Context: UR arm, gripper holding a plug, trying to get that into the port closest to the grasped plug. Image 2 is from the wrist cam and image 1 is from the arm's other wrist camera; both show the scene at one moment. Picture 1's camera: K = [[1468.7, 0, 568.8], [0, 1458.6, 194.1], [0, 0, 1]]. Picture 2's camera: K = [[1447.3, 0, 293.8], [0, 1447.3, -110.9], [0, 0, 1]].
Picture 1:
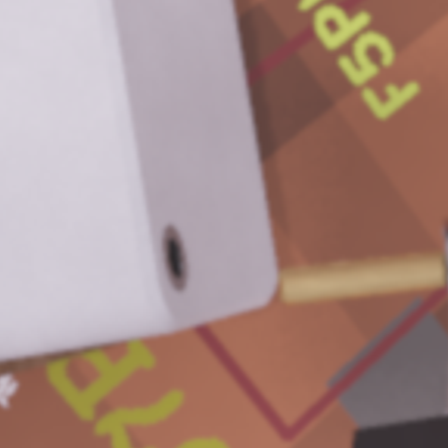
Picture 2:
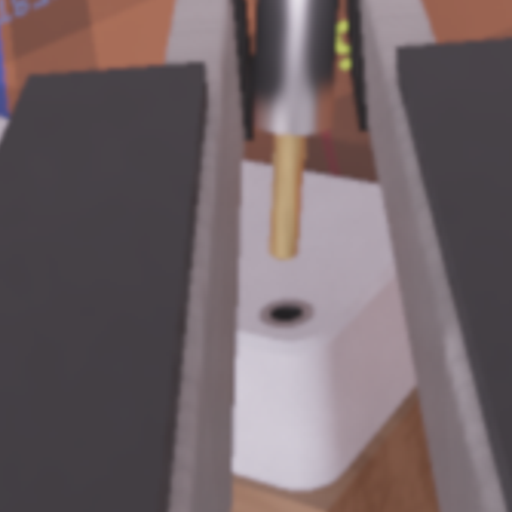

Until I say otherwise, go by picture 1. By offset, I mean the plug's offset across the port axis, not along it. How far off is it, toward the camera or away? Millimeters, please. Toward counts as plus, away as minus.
+7.3 mm

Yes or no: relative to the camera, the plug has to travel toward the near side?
No

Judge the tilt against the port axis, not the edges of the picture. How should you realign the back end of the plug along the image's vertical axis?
Tilt it up

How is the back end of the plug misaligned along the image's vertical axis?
Tilted down

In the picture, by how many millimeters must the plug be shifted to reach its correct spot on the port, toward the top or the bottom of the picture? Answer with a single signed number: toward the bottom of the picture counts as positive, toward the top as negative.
-5.1 mm

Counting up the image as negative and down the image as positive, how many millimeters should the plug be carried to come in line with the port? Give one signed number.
-5.1 mm

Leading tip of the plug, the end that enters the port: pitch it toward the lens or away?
Away

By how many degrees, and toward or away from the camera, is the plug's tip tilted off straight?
10 degrees, toward the camera.

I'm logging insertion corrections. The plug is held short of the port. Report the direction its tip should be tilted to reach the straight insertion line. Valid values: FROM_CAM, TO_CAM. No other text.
FROM_CAM
